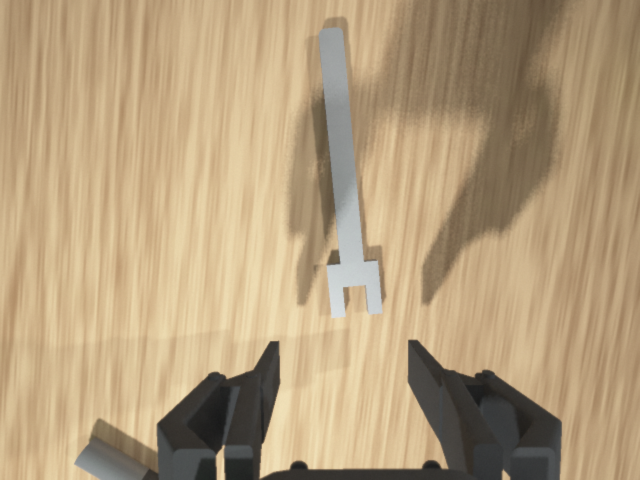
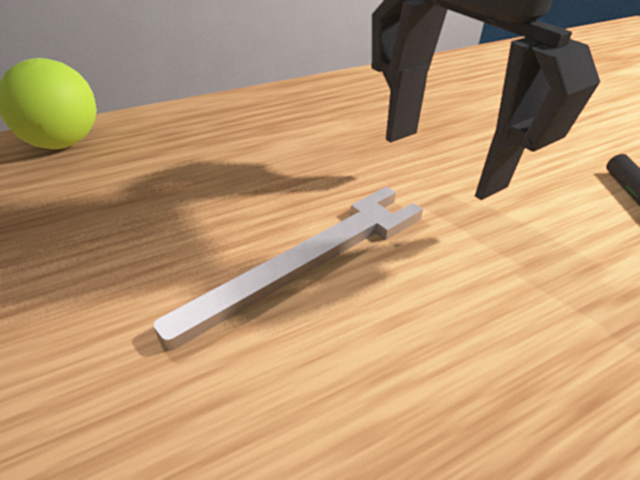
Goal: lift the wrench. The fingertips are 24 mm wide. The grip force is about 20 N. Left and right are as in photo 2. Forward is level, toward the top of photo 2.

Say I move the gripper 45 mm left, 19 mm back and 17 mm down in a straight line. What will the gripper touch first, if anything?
Nothing
